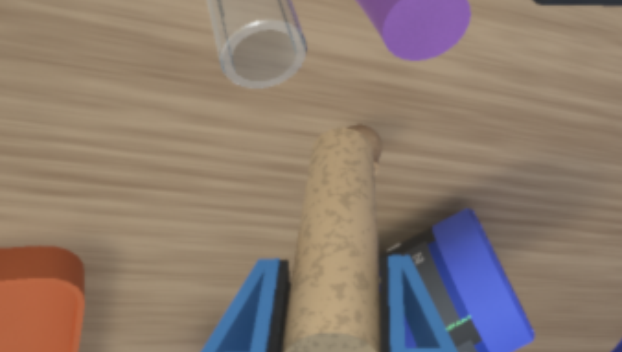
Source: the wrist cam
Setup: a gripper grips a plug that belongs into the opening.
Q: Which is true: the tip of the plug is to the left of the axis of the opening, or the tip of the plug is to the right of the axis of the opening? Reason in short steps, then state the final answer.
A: Tip at (342, 153), opening at (264, 56)
Gap along the axis ≈ 27.1 mm
Pushed straight in, it lands at (309, 59)
Its miss has a component of 41.7 px right
Scale that way ≈ 4.91 px/mm
Offset = 41.7 / 4.91 = 8.5 mm
Final answer: Right
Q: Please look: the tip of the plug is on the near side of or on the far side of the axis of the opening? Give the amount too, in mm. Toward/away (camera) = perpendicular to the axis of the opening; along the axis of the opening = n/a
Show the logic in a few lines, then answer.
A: Tip at (342, 153), opening at (264, 56)
Gap along the axis ≈ 27.1 mm
Pushed straight in, it lands at (309, 59)
Its miss has a component of 17.1 px to the far side
Scale that way ≈ 3.65 px/mm
Offset = 17.1 / 3.65 = 4.7 mm
Final answer: Far side, 4.7 mm
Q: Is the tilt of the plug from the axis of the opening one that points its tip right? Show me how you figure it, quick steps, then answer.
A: Tip at (342, 153)
30 mm back along its center line: (335, 282)
If it were straight, that would be at (392, 296)
The difference has a component of 50.2 px left
At about 6.71 px/mm, that's 50.2 / 6.71 = 7.5 mm
Its rear end leans asin(7.5 / 30) = 14° that way, so its tip points right
Final answer: Yes
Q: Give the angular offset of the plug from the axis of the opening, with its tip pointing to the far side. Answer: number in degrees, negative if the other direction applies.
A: 12
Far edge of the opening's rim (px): (272, 79)
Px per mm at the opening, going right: 5.0
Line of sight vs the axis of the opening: 41°
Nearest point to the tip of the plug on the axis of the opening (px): (292, 152)
